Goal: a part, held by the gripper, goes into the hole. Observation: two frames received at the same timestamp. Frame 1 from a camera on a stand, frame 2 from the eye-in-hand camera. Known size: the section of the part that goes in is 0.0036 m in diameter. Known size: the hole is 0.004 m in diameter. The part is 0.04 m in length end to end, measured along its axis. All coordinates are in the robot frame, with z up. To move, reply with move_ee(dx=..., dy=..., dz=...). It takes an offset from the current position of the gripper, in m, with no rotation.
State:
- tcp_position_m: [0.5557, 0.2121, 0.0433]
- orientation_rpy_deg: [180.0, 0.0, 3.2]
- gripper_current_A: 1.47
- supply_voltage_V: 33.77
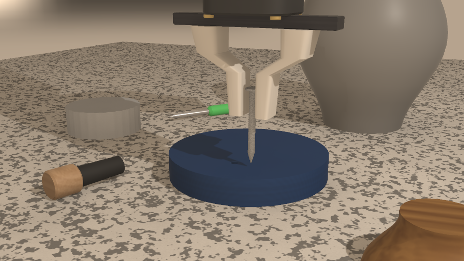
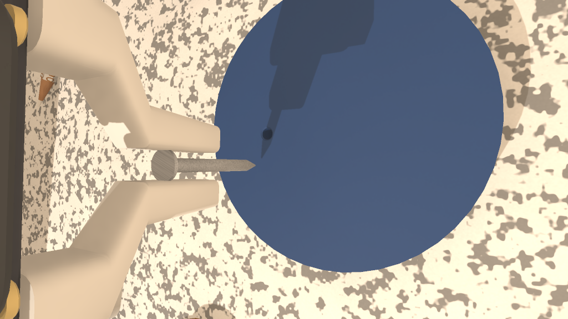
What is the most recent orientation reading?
[180.0, 0.0, 3.2]
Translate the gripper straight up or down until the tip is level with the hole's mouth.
move_ee(dx=0.0000, dy=0.0000, dz=-0.0027)
